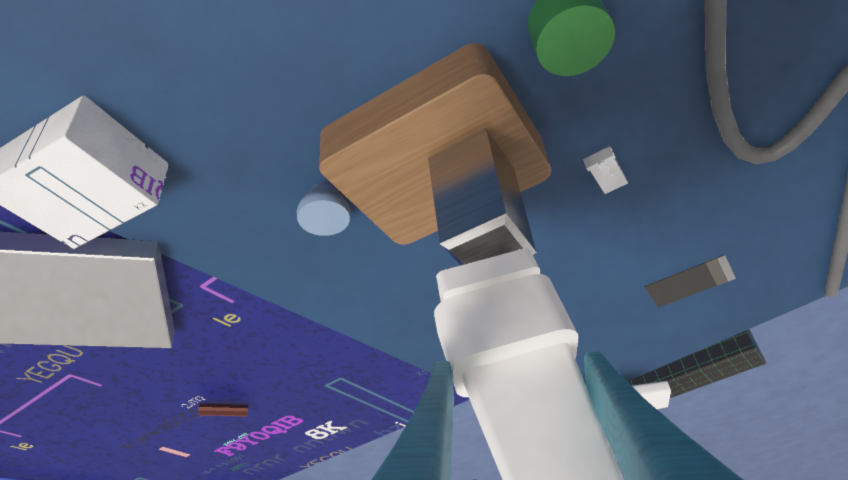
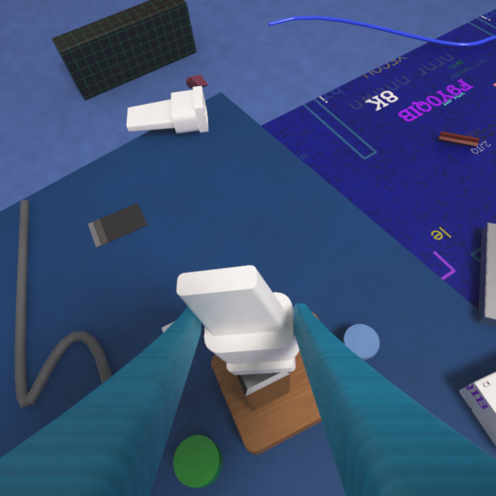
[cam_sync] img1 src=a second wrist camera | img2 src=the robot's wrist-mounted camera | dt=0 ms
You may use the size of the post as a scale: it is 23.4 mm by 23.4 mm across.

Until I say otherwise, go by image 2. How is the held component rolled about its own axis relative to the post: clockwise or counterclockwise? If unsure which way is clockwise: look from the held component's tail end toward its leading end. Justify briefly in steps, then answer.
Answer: Across its leading end, its midline runs from (231, 343) to (293, 338)
Matched to the post, that would run from (234, 356) to (290, 325)
So it's rolled about 25° clockwise
Answer: clockwise
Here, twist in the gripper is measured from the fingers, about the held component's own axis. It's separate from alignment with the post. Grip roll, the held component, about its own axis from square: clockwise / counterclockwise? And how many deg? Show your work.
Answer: Across its leading end, its midline runs from (231, 343) to (293, 338)
Square in the fingers, that would run from (231, 342) to (293, 338)
So it's rolled about 1° counterclockwise
Answer: counterclockwise, 1°
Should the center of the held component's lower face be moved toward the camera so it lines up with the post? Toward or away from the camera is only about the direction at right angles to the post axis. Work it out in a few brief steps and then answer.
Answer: Image 2: leading end at (262, 340), post at (257, 361)
Image 1: leading end at (485, 289), post at (490, 253)
Let g be the gap along the axis, d the offset away from image 2's camera, and s the offset to the right in image 2
s ≈ 4.2 mm
In image 2 it looks 8.5 mm out along the axis: 0.28 g + 0.96 d - 0.04 s = 8.5
In image 1 it looks 11.0 mm out along the axis: 0.79 g + 0.61 d + 0.05 s = 11.0
Solving: g = 8.6 mm, d = 6.5 mm
Answer: yes
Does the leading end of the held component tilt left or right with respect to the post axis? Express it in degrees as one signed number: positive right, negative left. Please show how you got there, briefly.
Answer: Leading end at (262, 340)
50 mm back along its center line: (233, 304)
If it were straight, that would be at (255, 296)
The difference has a component of 22.3 px left
At about 2.75 px/mm, that's 22.3 / 2.75 = 8.1 mm
Its tail end leans asin(8.1 / 50) = 9° that way, so its leading end points right
Answer: 9
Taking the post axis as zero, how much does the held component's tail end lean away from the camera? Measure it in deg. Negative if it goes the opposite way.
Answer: -1
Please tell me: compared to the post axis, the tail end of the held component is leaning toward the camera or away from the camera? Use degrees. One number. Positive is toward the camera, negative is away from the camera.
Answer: 1
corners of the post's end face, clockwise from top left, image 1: (448, 249), (504, 224), (529, 256), (477, 278)
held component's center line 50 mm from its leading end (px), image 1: (543, 431)
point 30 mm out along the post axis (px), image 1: (506, 333)
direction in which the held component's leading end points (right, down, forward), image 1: [-0.24, -0.70, 0.68]
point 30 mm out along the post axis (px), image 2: (252, 341)
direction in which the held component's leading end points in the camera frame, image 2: [0.24, 0.47, 0.85]
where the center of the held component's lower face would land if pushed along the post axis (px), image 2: (263, 346)
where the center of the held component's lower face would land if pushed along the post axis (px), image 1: (481, 267)
